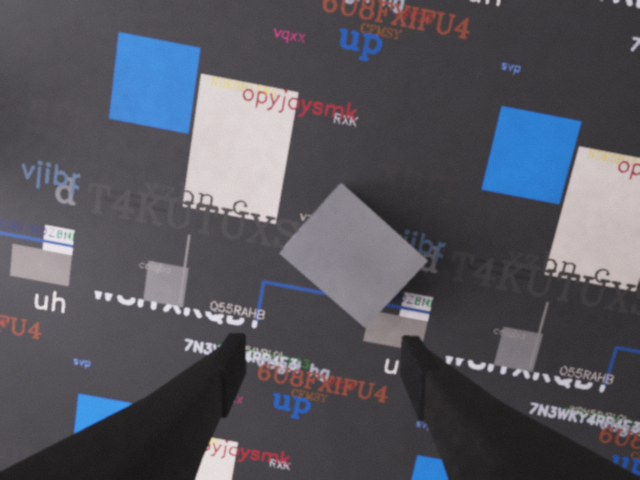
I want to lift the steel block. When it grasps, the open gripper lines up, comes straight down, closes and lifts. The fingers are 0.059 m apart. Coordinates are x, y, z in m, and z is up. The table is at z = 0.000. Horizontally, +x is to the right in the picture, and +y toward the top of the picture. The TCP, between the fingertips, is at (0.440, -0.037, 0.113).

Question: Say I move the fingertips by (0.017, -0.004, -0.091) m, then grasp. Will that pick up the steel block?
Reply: No.
